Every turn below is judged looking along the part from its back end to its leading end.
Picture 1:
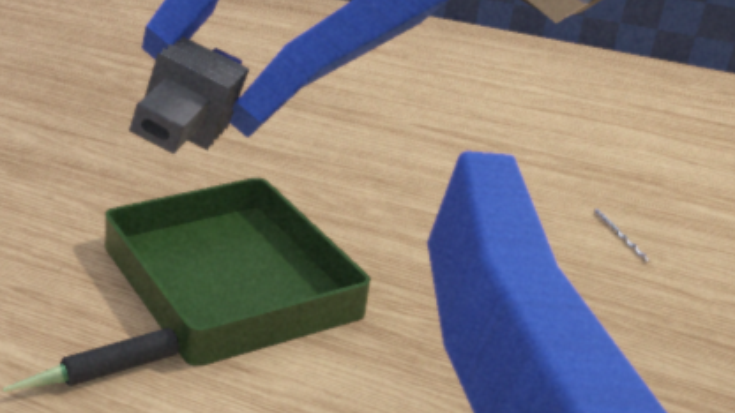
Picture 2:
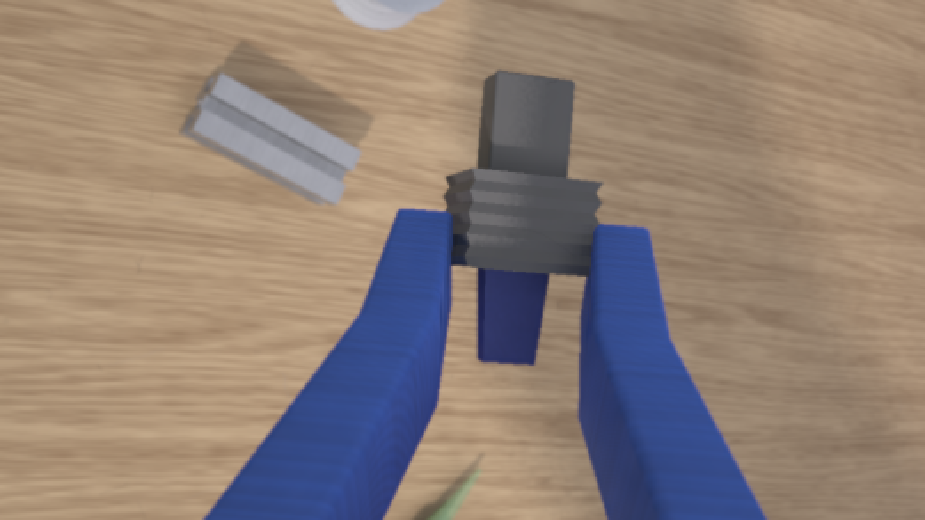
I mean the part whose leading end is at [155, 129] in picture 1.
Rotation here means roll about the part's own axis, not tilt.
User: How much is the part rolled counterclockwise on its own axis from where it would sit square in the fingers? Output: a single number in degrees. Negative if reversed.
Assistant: -16
